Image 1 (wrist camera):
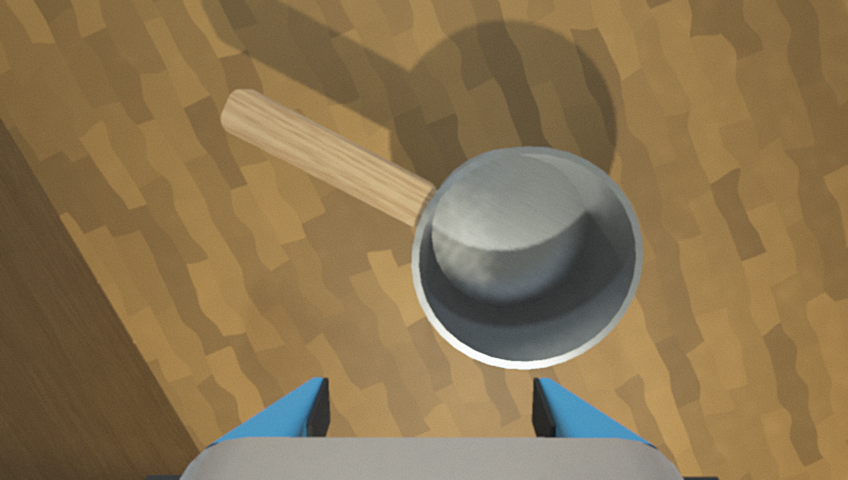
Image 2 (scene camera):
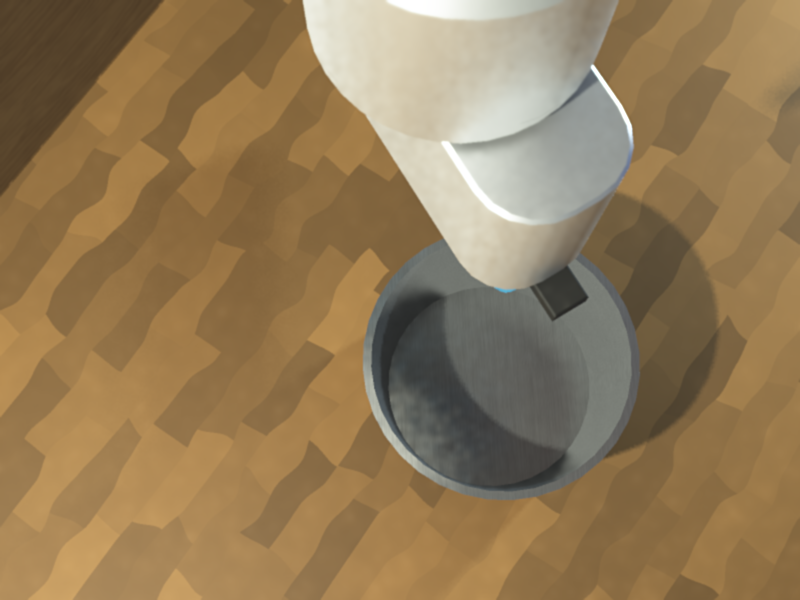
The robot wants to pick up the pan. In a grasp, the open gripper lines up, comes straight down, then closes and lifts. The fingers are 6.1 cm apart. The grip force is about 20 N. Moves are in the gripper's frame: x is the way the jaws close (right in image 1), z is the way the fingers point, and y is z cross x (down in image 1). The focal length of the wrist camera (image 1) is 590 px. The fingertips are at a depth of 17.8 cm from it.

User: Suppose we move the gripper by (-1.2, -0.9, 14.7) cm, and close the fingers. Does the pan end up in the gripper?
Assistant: Yes

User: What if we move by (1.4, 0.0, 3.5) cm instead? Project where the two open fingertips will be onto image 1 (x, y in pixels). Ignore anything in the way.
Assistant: (384, 350) and (555, 350)

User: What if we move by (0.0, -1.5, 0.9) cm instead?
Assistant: (332, 341) and (528, 341)
